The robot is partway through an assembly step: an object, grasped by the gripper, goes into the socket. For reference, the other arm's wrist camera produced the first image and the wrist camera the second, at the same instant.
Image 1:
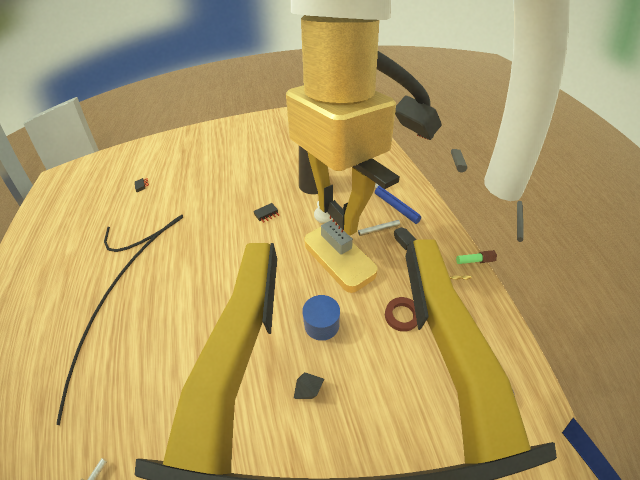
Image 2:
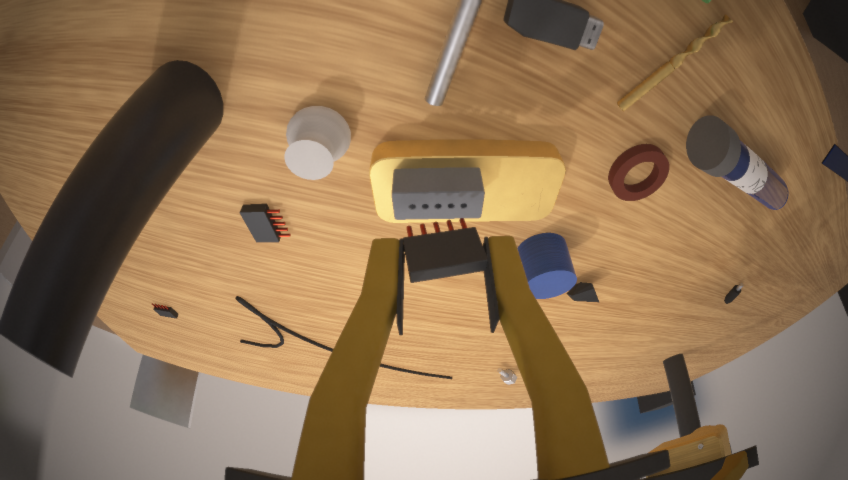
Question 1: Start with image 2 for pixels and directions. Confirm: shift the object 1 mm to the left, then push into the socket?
Not yet. That move goes the wrong way. Swing the object's tail end 10° to the left and 4° further from the camera, pivoting on its leading end. Move the object 1 mm to the right. Then push it straight in.
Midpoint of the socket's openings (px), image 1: (336,231)
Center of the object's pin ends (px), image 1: (336,224)
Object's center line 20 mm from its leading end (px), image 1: (339,211)
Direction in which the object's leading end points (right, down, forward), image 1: [-0.14, 0.59, 0.79]
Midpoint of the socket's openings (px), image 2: (438,206)
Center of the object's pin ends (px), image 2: (435,223)
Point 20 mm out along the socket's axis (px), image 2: (440,247)
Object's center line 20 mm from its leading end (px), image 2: (447,264)
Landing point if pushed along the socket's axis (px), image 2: (434,205)
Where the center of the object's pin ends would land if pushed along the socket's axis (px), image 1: (336,231)
